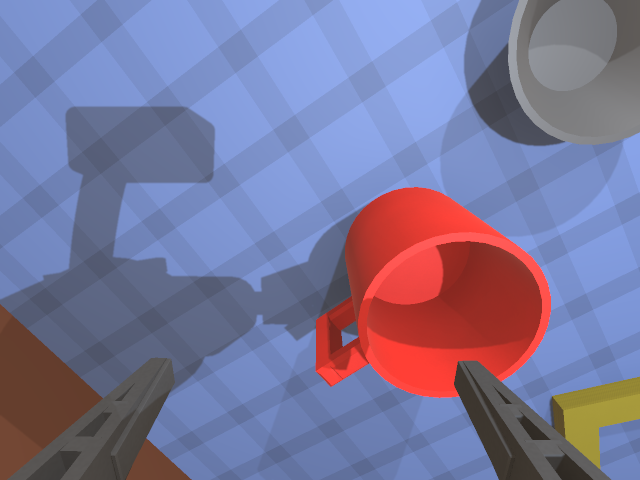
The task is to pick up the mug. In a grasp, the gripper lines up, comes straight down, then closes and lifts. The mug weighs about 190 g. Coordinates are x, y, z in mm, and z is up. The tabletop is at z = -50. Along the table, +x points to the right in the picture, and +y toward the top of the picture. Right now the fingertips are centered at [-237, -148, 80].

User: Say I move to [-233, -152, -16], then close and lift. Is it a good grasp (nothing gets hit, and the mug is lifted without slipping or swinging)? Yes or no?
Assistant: Yes

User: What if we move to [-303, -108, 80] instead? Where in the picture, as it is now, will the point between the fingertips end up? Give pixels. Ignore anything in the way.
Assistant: [1, 218]

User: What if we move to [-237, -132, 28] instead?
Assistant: [315, 240]

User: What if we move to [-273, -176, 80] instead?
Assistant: [183, 453]

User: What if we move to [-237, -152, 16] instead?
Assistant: [316, 275]

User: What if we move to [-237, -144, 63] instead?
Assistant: [315, 319]

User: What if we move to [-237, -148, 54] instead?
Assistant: [315, 316]

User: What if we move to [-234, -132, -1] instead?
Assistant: [322, 216]

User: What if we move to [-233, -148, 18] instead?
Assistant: [326, 268]
